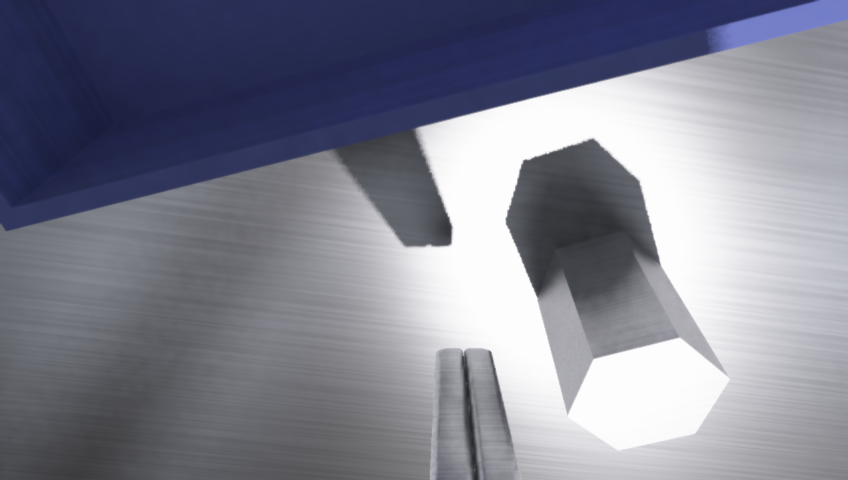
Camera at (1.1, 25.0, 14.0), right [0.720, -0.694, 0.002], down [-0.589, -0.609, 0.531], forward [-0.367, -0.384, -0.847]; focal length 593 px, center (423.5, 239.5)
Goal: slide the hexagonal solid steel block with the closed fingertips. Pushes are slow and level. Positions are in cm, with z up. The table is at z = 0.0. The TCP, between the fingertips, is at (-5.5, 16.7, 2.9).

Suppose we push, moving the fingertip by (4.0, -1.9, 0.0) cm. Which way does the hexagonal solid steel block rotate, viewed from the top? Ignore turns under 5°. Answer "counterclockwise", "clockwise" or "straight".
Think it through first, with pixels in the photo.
The push goes from (463, 357) to (640, 313).
In the photo, it goes mostly right.
The center of mass is at (619, 334). Projected to the push's height, it's at (627, 352).
The push's line passes above the center of mass.
Pushing right, above the center of mass, turns it clockwise.
Answer: clockwise
